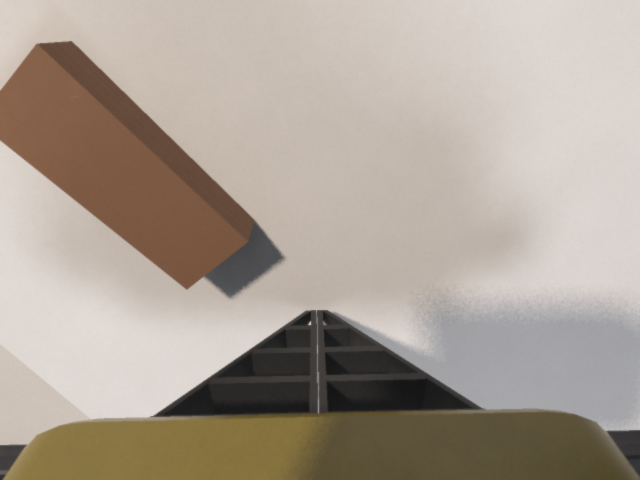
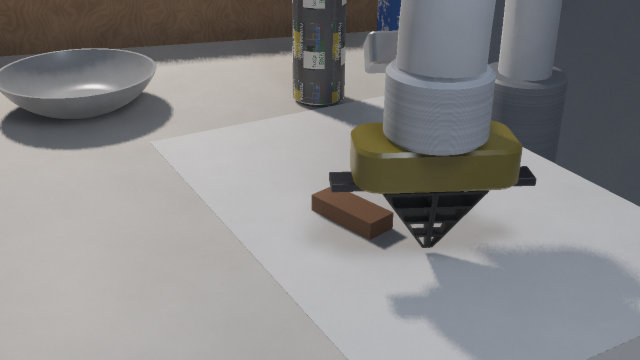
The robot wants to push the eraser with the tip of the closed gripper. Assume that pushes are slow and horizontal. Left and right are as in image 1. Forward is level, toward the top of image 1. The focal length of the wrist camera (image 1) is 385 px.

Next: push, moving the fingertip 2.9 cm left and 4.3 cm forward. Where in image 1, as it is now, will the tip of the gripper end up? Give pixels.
(207, 192)

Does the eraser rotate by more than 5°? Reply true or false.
true
